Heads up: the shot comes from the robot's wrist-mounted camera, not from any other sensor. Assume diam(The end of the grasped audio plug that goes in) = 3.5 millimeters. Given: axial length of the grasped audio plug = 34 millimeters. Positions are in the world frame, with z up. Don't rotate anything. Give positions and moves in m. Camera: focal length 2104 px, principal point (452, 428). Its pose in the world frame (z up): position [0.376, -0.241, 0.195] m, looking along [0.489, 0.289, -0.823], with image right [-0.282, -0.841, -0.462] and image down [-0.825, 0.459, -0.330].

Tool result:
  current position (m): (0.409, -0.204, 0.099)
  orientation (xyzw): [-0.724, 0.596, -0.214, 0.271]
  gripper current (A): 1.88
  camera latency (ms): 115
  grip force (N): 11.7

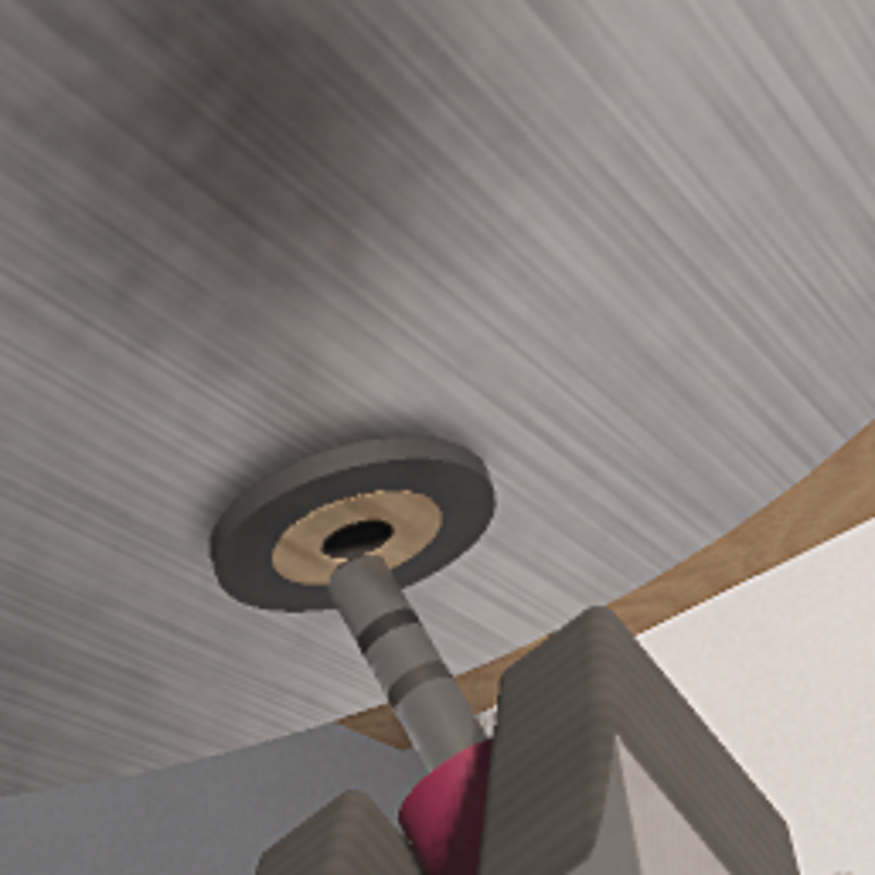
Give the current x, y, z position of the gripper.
(0.409, -0.204, 0.099)

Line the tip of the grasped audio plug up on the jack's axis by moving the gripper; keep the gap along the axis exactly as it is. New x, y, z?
(0.409, -0.205, 0.098)
